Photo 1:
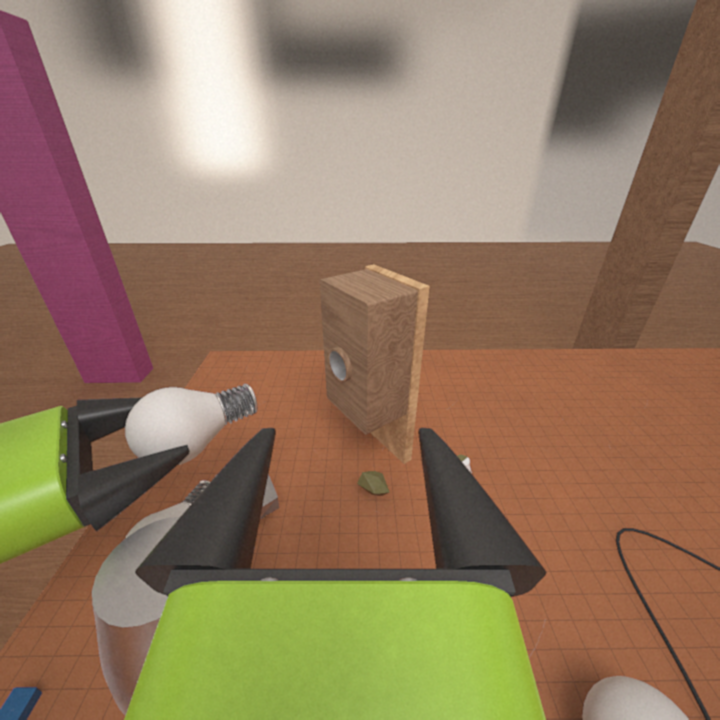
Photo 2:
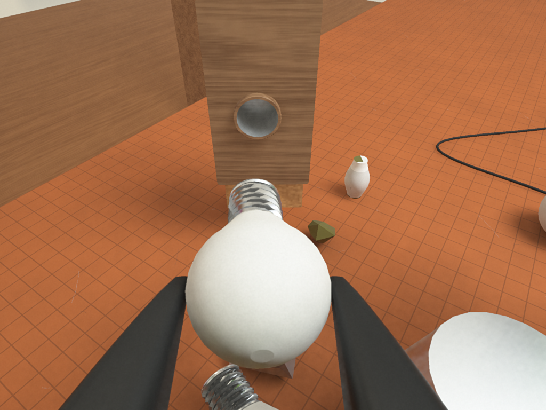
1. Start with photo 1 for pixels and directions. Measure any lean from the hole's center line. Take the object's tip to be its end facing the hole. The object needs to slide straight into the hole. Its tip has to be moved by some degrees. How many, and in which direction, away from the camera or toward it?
5 degrees, toward the camera.
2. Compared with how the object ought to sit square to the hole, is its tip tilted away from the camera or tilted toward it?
Away from the camera
